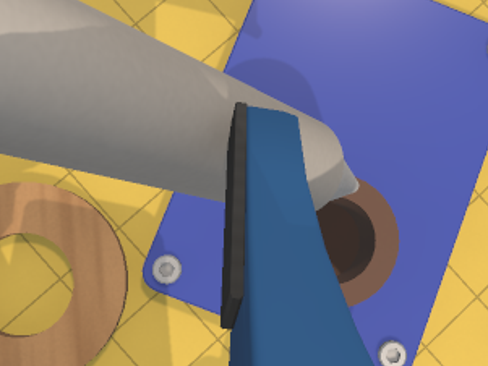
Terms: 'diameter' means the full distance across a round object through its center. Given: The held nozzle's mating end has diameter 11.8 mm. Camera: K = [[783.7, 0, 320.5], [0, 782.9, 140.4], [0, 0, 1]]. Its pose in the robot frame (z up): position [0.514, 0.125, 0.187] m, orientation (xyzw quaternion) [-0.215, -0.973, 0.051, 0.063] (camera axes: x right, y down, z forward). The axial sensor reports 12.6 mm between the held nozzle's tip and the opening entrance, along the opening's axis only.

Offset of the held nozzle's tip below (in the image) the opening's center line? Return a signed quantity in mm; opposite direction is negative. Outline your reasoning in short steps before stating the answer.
Tip at (351, 185), opening at (332, 240)
Gap along the axis ≈ 12.6 mm
Pushed straight in, it lands at (342, 190)
Its miss has a component of 49.4 px toward the top of the picture
Scale that way ≈ 5.73 px/mm
Offset = 49.4 / 5.73 = 8.6 mm
So: -8.6

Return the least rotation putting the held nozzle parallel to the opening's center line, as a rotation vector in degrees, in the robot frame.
[-17, -25, 0]

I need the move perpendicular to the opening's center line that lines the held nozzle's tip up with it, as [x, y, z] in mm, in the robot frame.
[5.3, 7.1, 0.0]

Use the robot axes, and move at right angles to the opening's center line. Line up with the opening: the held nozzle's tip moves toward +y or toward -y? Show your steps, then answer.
Move to the right ≈ -1.7 mm, along [-0.90, 0.43, 0.00]
Move toward the bottom of the picture ≈ 8.6 mm, along [0.43, 0.90, 0.00]
y: -1.7 × 0.43 + 8.6 × 0.9 = 7.0 mm
So: +y

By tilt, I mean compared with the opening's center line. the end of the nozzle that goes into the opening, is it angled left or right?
right

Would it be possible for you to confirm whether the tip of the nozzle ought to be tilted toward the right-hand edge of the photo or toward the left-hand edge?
It ought to be tilted toward the left-hand edge.

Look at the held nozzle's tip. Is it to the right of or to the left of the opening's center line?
right

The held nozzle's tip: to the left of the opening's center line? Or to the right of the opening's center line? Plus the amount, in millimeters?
right, 1.7 mm

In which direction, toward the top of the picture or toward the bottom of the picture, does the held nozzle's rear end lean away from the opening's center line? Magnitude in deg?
up, 4 degrees

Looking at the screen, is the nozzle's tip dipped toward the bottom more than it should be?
Yes

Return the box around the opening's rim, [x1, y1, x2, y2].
[288, 196, 375, 284]

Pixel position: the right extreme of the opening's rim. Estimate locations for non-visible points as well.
(375, 240)

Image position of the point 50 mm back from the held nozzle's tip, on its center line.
(170, 121)

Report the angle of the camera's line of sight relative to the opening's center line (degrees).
7 degrees

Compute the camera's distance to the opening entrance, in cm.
13.8 cm

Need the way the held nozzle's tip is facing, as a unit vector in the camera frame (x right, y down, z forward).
[0.41, 0.18, 0.89]

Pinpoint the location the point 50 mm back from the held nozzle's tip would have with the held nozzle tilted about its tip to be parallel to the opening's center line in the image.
(423, 150)

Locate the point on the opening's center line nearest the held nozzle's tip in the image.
(341, 239)
